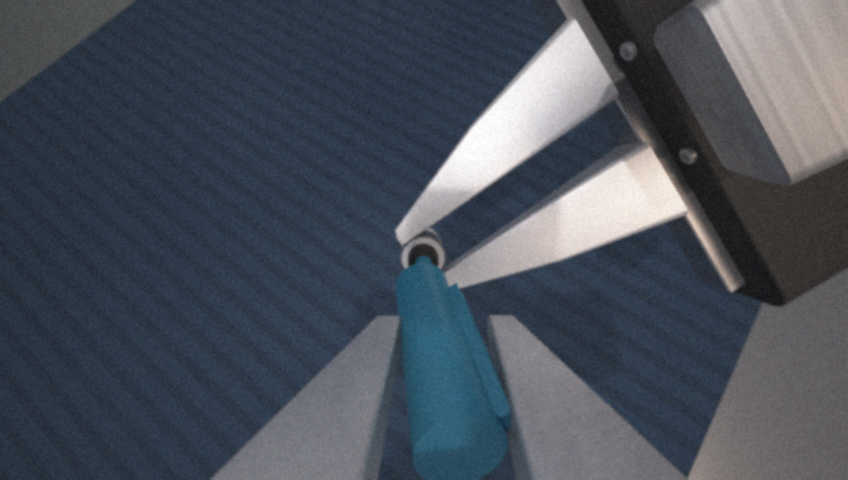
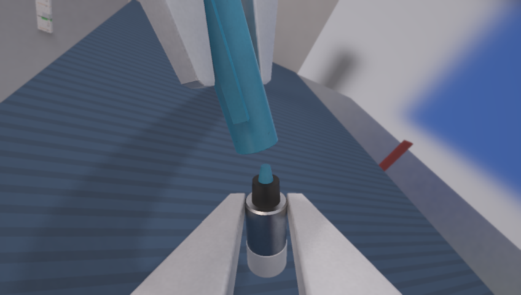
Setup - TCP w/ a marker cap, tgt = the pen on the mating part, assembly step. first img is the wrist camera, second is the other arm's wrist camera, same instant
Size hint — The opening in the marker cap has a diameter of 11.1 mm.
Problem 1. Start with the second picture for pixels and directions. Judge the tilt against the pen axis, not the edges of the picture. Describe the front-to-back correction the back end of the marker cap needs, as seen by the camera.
Leaning toward the camera
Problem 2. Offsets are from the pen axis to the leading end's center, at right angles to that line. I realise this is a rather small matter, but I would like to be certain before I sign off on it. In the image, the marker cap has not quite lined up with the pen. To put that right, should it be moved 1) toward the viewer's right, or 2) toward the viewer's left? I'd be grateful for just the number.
1
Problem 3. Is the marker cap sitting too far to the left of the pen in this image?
Yes
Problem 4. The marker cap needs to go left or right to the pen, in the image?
Right
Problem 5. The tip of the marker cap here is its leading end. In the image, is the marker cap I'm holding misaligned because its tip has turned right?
Yes
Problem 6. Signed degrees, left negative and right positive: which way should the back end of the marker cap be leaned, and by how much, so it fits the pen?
+14°
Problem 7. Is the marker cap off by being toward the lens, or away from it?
Away from the lens, 3 mm.
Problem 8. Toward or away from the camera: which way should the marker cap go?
Toward the camera
